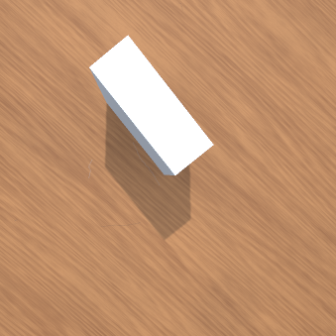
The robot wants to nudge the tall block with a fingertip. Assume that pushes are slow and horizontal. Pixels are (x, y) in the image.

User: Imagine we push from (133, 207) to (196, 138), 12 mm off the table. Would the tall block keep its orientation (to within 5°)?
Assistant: No
